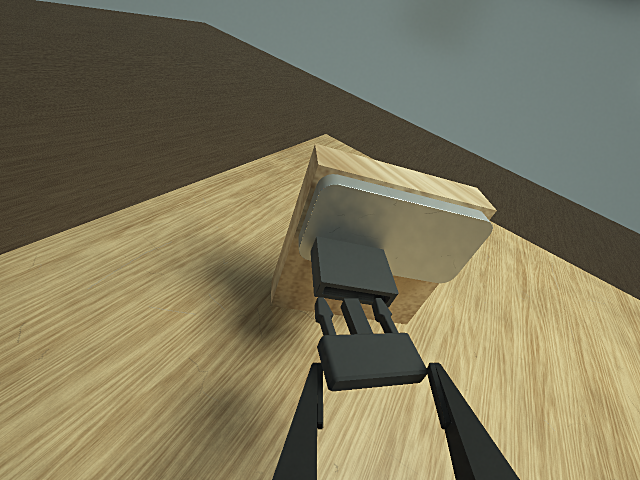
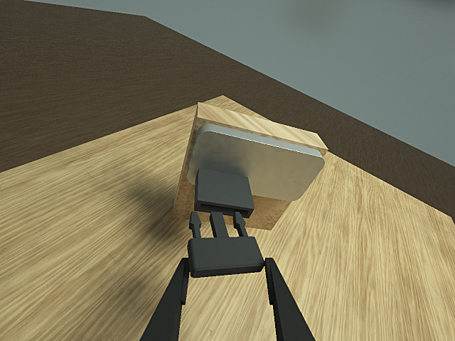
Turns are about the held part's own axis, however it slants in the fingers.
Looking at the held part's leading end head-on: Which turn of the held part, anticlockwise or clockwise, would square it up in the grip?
Clockwise

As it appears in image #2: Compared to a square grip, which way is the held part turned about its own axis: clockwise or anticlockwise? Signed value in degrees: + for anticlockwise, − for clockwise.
-16
